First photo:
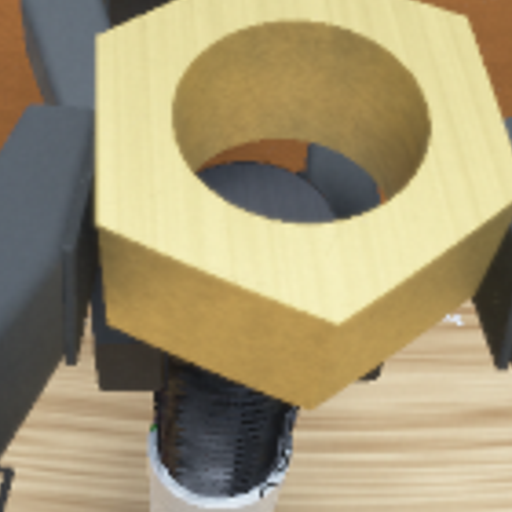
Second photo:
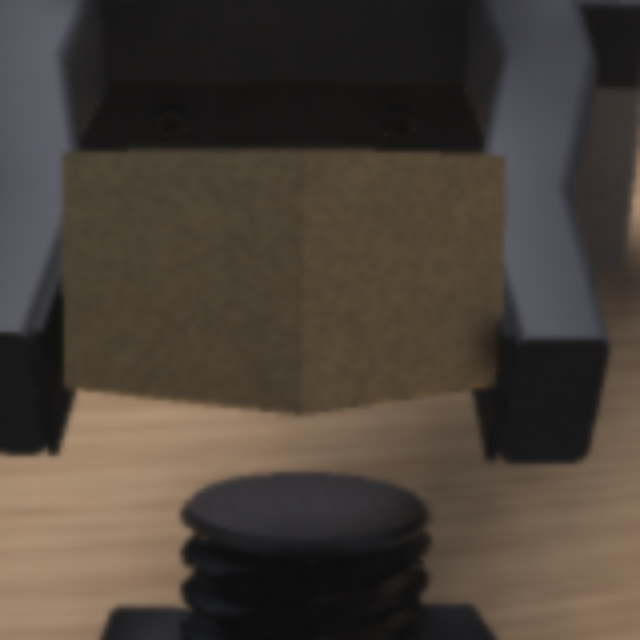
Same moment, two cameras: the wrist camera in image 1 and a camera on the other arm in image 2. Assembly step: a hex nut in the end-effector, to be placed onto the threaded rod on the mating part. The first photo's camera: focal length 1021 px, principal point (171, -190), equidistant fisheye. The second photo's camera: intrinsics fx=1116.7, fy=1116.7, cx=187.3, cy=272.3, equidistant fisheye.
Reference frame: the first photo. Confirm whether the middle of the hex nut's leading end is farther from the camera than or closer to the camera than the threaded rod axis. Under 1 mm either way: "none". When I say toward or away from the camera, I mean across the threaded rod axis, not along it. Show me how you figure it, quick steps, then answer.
The first photo: leading end at (283, 227), threaded rod at (248, 233)
The second photo: leading end at (274, 367), threaded rod at (306, 502)
Let g be the gap along the axis, d the offset away from the first photo's camera, and s the offset to the right in the first photo
s ≈ 3.3 mm
In the first photo it looks 0.9 mm out along the axis: 0.52 g + 0.85 d - 0.03 s = 0.9
In the second photo it looks 10.8 mm out along the axis: 0.96 g - 0.29 d + 0.03 s = 10.8
Solving: g = 9.7 mm, d = -4.8 mm
=> closer
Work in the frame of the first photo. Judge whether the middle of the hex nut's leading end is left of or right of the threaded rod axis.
right
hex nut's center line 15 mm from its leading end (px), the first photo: (299, 129)
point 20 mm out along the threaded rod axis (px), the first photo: (261, 114)
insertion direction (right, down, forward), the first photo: [0.00, 0.82, 0.58]
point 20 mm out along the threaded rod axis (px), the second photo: (310, 243)
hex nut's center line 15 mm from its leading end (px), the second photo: (276, 179)
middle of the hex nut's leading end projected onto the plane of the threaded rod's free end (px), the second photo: (273, 484)
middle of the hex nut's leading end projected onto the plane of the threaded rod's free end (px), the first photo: (274, 277)
